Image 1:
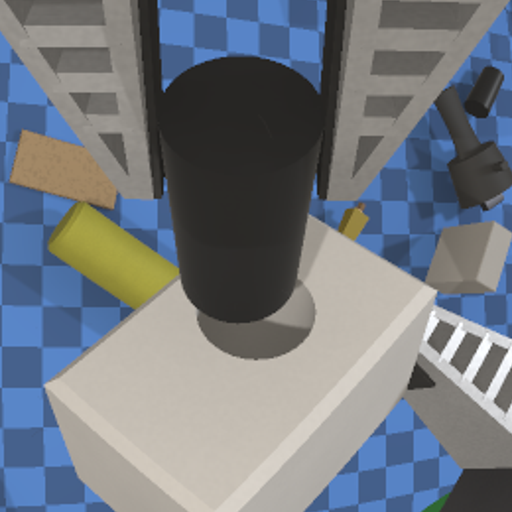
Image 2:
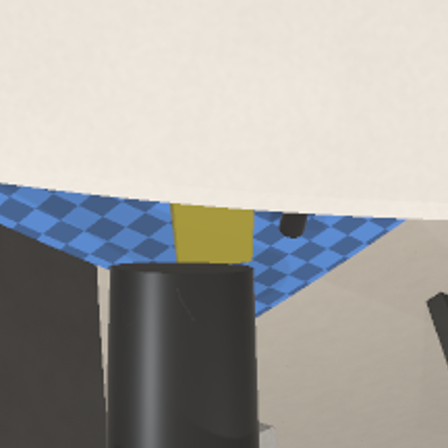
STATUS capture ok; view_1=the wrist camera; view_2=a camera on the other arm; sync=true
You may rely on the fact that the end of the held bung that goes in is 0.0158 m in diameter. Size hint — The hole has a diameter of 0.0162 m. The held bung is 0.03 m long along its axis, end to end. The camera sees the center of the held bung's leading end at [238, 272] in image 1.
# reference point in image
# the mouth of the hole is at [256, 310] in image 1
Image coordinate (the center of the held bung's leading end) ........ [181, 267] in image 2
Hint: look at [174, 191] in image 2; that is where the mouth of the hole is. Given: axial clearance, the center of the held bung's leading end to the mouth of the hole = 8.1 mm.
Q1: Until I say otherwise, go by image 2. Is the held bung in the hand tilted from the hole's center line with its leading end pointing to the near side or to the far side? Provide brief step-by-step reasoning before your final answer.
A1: Leading end at [181, 267]
10 mm back along its center line: [182, 359]
If it were straight, that would be at [174, 358]
The difference has a component of 1.7 px to the near side
At about 2.38 px/mm, that's 1.7 / 2.38 = 0.7 mm
Its back end leans asin(0.7 / 10) = 4° that way, so its leading end points to the far side
Final answer: far side

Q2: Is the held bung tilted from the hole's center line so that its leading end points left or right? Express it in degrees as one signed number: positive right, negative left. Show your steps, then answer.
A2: Leading end at [181, 267]
10 mm back along its center line: [182, 359]
If it were straight, that would be at [174, 358]
The difference has a component of 8.1 px right
At about 9.59 px/mm, that's 8.1 / 9.59 = 0.8 mm
Its back end leans asin(0.8 / 10) = 5° that way, so its leading end points left
Final answer: -5

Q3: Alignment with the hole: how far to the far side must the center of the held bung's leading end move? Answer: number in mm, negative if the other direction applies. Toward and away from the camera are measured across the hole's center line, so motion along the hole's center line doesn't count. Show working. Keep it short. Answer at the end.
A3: Image 2: leading end at [181, 267], hole at [174, 191]
Image 1: leading end at [238, 272], hole at [256, 310]
Let g be the gap along the axis, d the offset away from image 2's camera, and s the offset to the right in image 2
s ≈ 1.5 mm
In image 2 it looks 8.0 mm out along the axis: 1.0 g - 0.06 d = 8.0
In image 1 it looks -2.4 mm across the axis (right is positive): -0.81 d - 0.58 s = -2.4
Solving: g = 8.1 mm, d = 1.9 mm
Final answer: -1.9

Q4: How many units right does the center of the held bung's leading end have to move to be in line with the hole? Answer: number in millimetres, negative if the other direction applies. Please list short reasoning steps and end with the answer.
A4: Leading end at [181, 267], hole at [174, 191]
Gap along the axis ≈ 8.1 mm
Pushed straight in, it lands at [188, 191]
Its miss has a component of 14.6 px right
Scale that way ≈ 9.72 px/mm
Offset = 14.6 / 9.72 = 1.5 mm
Final answer: -1.5

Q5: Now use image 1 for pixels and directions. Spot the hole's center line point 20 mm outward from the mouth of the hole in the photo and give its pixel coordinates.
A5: [259, 208]

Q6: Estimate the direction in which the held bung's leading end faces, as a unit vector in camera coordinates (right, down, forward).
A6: [-0.01, 0.69, 0.72]

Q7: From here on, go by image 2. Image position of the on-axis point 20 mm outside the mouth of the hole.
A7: [157, 378]

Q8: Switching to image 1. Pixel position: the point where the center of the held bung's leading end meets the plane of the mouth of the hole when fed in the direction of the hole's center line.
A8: [238, 310]

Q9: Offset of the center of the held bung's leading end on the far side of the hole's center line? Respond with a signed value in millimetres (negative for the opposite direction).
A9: -0.1
